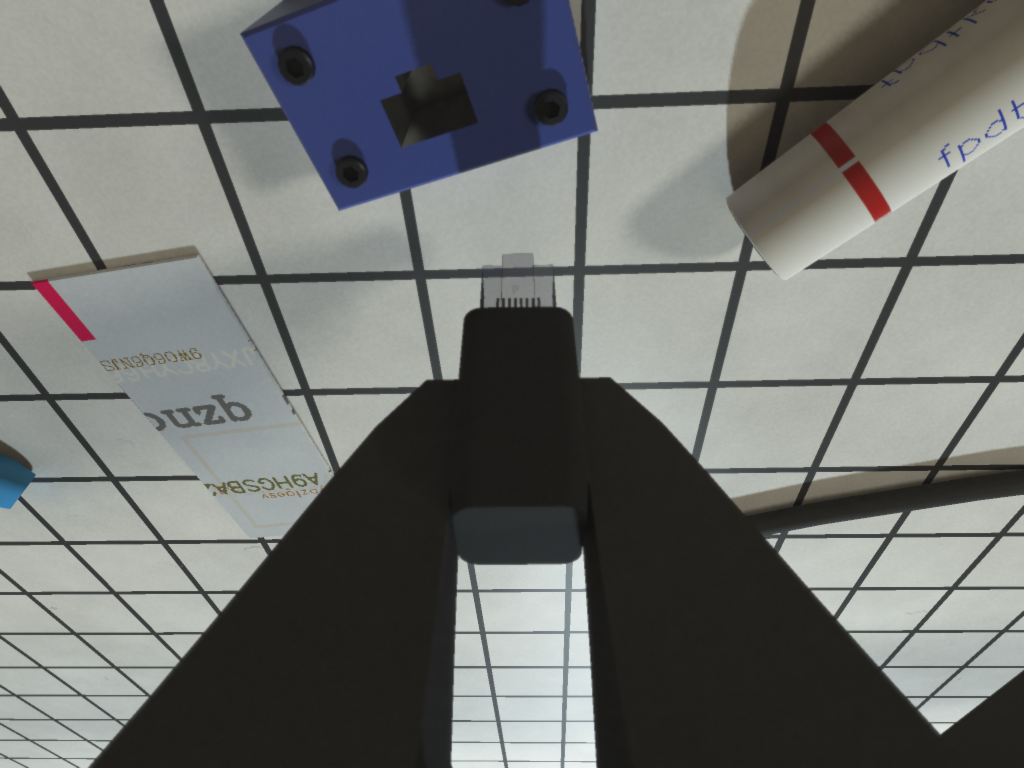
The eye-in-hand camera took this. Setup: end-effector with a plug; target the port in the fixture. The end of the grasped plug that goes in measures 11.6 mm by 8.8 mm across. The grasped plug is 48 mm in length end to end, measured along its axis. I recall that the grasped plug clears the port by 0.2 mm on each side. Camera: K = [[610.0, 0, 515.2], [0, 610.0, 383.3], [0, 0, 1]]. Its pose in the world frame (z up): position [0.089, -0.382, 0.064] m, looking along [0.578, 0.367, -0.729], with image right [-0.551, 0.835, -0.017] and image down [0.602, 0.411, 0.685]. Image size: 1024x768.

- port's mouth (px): (429, 111)
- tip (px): (518, 280)
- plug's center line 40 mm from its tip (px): (519, 478)
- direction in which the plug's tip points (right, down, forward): [0.00, -0.72, 0.69]
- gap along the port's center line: 0.0020 m
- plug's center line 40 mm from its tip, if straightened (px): (513, 468)
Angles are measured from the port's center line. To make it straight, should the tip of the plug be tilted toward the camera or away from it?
The tip should be tilted 2.6° away from the camera.
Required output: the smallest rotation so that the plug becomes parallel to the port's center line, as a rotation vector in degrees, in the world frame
[2, -2, 0]
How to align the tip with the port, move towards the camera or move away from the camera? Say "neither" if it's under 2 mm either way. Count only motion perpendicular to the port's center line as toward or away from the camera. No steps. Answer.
towards
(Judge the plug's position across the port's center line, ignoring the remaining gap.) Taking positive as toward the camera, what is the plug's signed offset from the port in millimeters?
-24.2 mm
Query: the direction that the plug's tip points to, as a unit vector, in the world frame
[-0.03, -0.04, -1.00]
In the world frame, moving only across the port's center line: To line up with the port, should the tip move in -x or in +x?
-x
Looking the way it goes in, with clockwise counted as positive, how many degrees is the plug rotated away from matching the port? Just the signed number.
+17.1
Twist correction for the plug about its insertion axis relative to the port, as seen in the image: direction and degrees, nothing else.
counterclockwise 17.1°
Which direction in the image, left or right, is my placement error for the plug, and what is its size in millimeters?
Right, 16.7 mm
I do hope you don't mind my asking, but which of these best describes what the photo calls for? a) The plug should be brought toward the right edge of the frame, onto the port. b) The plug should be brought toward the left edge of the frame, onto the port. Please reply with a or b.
b
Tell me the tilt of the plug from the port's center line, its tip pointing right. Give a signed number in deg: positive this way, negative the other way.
-1.5
